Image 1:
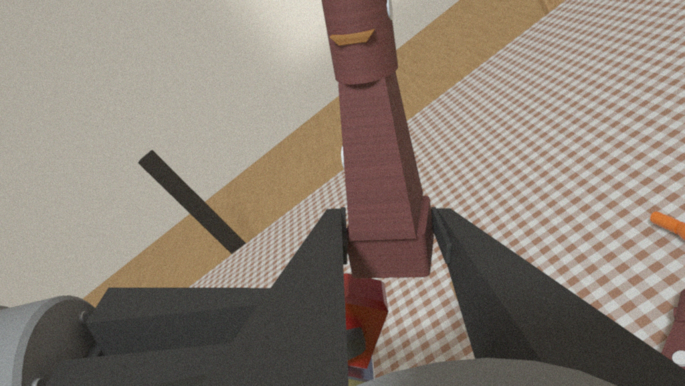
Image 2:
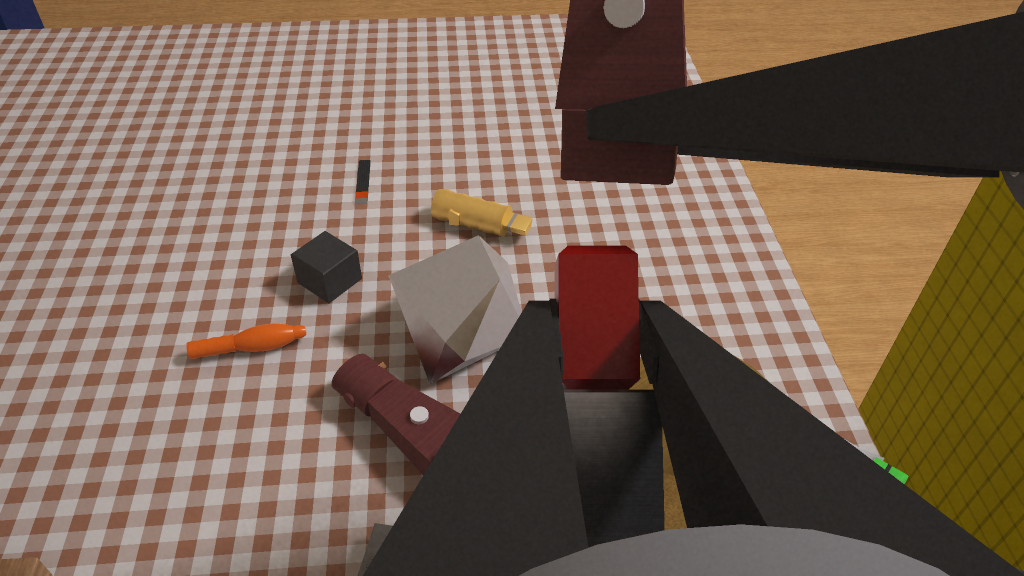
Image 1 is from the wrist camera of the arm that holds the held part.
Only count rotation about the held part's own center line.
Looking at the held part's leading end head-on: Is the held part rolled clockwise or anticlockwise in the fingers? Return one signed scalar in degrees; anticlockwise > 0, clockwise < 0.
+12.8
